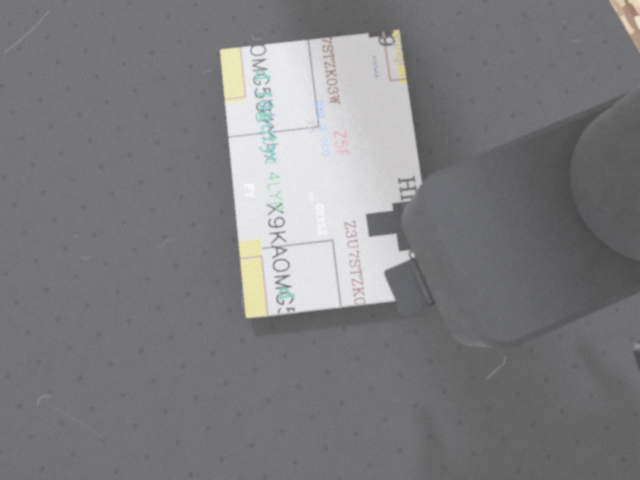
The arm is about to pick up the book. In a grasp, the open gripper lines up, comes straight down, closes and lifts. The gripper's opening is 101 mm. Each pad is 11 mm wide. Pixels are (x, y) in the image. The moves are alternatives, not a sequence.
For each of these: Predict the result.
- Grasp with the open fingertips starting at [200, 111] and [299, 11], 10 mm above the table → It slips out as the fingers close.
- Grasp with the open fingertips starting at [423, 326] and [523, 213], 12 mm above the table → The fingers miss it, and close on air.
